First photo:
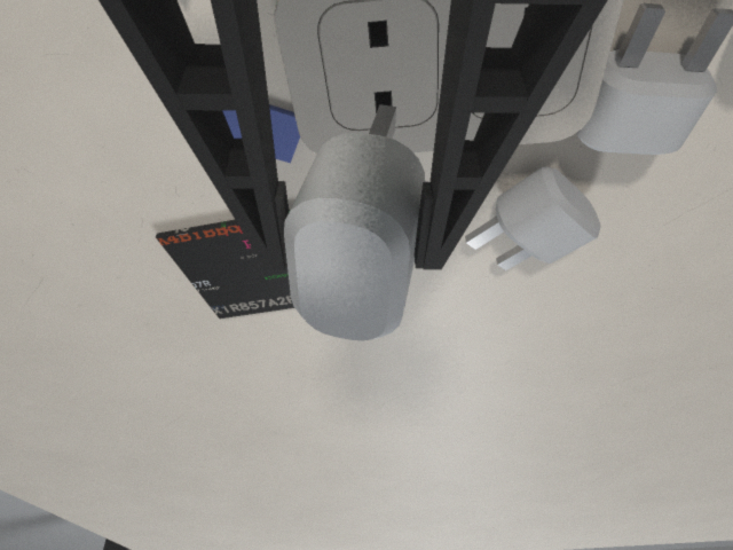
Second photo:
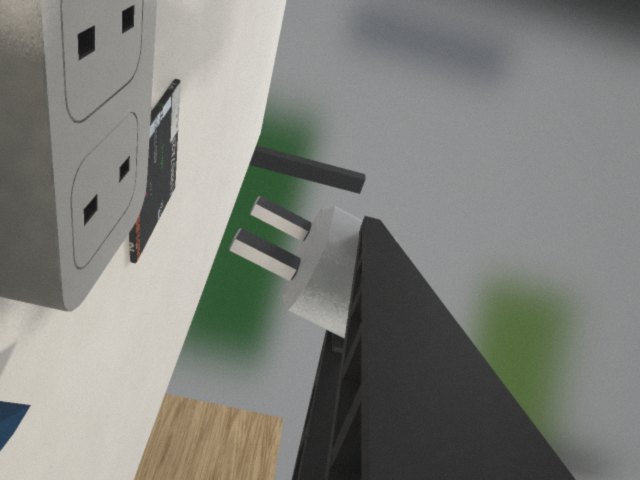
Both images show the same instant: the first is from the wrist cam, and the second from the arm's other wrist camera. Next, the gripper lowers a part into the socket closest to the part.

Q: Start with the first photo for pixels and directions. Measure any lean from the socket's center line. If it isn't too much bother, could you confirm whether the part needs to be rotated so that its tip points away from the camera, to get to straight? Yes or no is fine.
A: No
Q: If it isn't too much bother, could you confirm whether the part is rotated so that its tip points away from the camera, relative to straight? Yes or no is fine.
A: Yes
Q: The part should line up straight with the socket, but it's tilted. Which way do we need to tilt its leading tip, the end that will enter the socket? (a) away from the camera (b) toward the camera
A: b
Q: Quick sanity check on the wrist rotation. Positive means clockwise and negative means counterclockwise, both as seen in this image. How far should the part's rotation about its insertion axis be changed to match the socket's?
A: -6°
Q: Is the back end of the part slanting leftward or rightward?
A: It slants leftward.
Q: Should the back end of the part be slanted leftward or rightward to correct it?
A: It should be slanted rightward.
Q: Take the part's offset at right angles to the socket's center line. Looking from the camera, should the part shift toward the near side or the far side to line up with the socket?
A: Near side
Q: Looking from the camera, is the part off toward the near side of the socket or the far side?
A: Far side
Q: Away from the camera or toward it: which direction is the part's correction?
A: Toward the camera.
